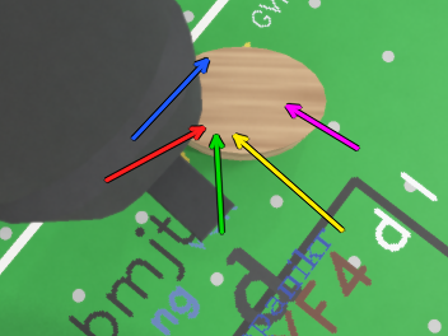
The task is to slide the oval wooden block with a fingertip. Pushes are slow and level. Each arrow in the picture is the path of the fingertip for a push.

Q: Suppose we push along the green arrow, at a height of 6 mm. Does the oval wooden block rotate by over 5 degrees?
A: Yes
